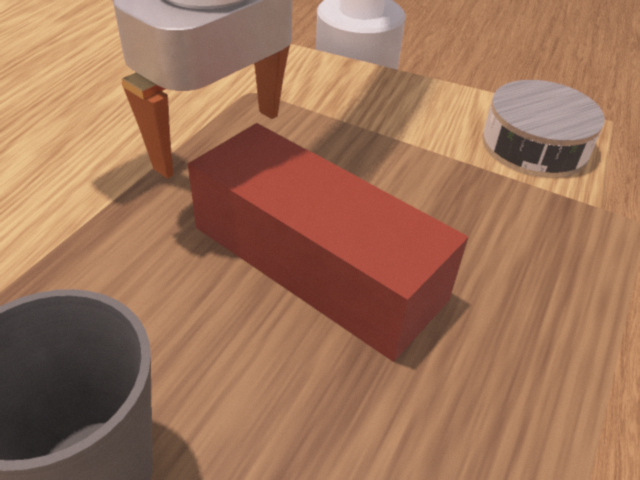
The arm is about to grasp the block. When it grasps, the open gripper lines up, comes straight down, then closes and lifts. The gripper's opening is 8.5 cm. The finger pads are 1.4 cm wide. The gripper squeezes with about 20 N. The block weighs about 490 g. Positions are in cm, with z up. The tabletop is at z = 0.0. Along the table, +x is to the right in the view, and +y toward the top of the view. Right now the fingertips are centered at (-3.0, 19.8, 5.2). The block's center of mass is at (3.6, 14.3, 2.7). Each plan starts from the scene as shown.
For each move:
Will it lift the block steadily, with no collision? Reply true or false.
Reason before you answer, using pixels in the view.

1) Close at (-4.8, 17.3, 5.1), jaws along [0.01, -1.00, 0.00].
Open fingertips: (193, 127) and (173, 212)
Their height above the table: 5.1 cm
Way in: clear.
The fingers overlap it by 0.3 cm from their tips.
They meet a corner or a slope.
That's too steep for friction to hold.
Answer: false

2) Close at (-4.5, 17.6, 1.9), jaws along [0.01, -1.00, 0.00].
Open fingertips: (203, 163) and (187, 249)
Their height above the table: 1.9 cm
Way in: clear.
The fingers overlap it by 3.6 cm from their tips.
They meet a corner or a slope.
That's too steep for friction to hold.
Answer: false

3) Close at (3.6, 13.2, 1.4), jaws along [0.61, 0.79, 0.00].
Open fingertips: (273, 301) and (358, 224)
Their height above the table: 1.4 cm
Way in: clear.
The fingers overlap it by 4.0 cm from their tips.
Width at the pads: 6.1 cm
Once gripped, the pads press on it head-on.
Weight: about 490 g
Center of mass: (319, 231), 0.8 cm horizontally from the middle of where it's gripped
The pads can hold that.
Answer: true

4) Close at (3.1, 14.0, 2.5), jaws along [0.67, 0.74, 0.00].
Open fingertips: (260, 274) and (355, 205)
Their height above the table: 2.5 cm
Way in: clear.
The fingers overlap it by 2.9 cm from their tips.
Width at the pads: 6.1 cm
Once gripped, the pads press on it head-on.
Weight: about 490 g
Center of mass: (319, 231), 0.2 cm horizontally from the middle of where it's gripped
The pads can hold that.
Answer: true

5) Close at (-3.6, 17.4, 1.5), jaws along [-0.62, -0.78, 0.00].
Open fingertips: (159, 243) and (253, 179)
Their height above the table: 1.5 cm
Way in: a finger hits the block at (258, 135).
Answer: false

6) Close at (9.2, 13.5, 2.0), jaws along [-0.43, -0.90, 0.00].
Open fingertips: (384, 300) and (430, 212)
Their height above the table: 2.0 cm
Way in: a finger hits the block at (381, 255).
Answer: false
